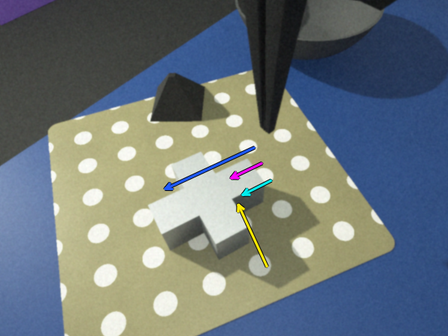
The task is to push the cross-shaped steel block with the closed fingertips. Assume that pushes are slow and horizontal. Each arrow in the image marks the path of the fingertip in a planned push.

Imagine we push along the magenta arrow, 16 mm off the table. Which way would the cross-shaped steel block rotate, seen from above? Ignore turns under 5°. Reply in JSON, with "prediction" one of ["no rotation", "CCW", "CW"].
{"prediction": "CCW"}
